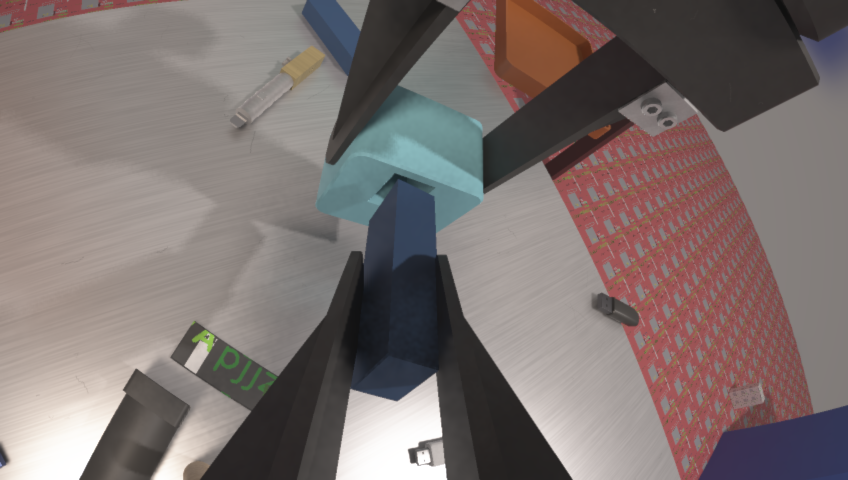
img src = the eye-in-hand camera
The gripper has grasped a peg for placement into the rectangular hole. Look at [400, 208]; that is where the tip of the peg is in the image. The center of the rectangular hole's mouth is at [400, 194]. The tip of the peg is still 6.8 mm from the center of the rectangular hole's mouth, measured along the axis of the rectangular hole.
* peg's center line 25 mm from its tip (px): [398, 262]
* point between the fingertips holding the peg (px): [398, 279]
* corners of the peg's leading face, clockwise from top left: [398, 179], [432, 195], [402, 233], [370, 219]
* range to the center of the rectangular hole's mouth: 15.0 cm
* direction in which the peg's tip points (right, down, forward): [-0.02, -0.70, 0.72]
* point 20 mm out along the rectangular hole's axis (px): [394, 247]
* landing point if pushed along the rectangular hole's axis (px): [402, 190]
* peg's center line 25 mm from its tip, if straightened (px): [394, 278]
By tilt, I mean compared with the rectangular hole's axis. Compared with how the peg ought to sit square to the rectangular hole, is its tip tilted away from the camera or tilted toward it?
Away from the camera
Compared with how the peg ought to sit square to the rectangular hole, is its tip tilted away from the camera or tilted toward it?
Away from the camera
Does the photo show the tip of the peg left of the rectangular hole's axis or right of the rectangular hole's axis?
right
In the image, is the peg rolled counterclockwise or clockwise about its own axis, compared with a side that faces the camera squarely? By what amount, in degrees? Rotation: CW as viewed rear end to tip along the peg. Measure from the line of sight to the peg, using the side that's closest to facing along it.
27° clockwise
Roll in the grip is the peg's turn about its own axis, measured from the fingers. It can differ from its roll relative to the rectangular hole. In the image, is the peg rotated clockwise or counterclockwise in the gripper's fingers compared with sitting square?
clockwise
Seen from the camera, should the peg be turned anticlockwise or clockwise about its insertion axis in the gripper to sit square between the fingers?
Anticlockwise
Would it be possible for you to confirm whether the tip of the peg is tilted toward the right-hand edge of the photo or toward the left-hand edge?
It is tilted toward the left-hand edge.
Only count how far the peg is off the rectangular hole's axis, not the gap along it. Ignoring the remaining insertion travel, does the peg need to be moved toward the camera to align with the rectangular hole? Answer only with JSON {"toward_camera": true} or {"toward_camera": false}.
{"toward_camera": false}
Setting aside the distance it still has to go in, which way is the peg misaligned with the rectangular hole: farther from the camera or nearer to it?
Nearer
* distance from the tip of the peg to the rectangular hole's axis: 3 mm
